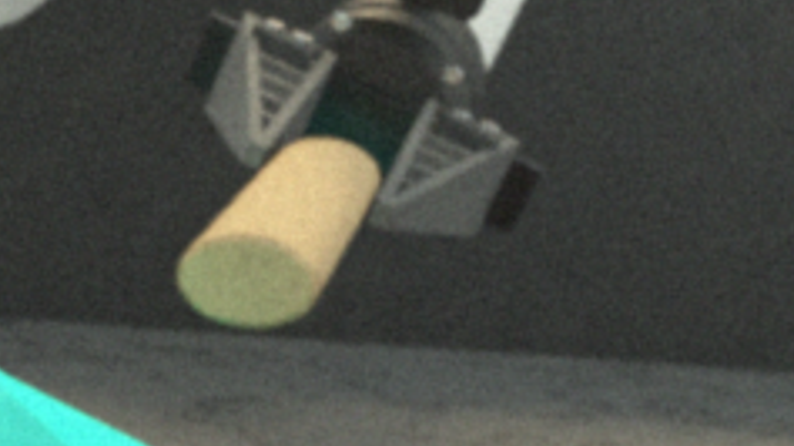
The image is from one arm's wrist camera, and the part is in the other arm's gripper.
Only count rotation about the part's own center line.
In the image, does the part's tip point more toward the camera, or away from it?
Toward
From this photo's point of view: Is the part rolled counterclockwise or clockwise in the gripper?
Counterclockwise
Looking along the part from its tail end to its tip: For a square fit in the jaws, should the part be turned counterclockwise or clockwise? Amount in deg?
Counterclockwise, 20.2°
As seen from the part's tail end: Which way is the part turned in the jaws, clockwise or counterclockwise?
Clockwise
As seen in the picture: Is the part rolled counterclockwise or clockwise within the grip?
Counterclockwise
